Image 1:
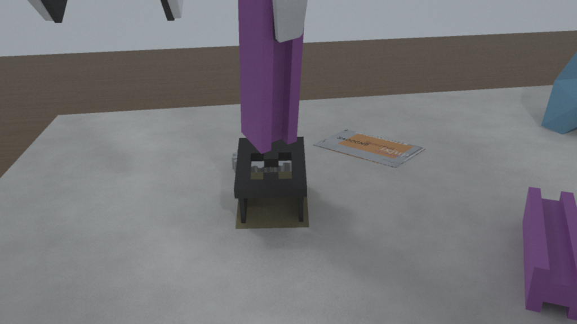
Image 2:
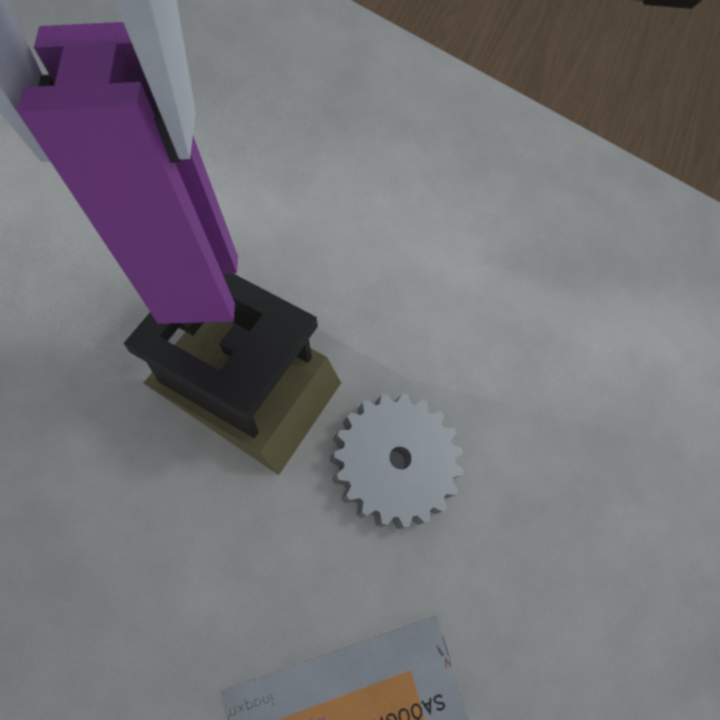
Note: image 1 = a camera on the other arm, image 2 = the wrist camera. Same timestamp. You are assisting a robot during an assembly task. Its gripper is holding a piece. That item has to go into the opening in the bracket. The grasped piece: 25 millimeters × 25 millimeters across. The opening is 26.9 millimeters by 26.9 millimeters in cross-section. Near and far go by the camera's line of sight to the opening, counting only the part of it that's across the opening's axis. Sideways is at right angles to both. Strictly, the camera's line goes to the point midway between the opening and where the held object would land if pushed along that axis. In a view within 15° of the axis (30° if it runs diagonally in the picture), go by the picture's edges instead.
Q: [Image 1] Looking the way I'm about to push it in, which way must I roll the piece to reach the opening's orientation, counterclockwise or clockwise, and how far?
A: Clockwise, 31.5°.

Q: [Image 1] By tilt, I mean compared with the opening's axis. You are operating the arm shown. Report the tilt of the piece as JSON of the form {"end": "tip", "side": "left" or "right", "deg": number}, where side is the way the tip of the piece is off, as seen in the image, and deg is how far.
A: {"end": "tip", "side": "left", "deg": 3.1}
